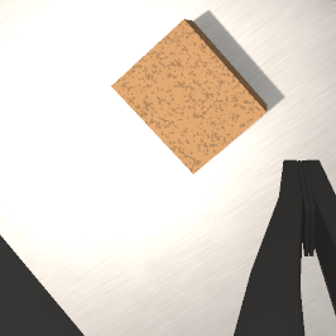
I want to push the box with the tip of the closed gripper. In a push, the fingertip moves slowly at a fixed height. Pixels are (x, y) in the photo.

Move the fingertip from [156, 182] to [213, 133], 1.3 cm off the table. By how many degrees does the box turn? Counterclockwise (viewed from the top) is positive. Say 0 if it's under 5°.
27
